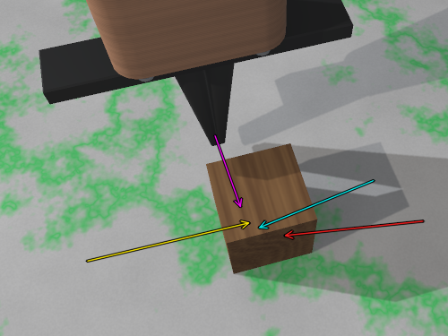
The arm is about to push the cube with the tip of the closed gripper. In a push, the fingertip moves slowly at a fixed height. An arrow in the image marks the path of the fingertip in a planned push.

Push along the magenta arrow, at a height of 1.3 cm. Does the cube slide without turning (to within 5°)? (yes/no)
no
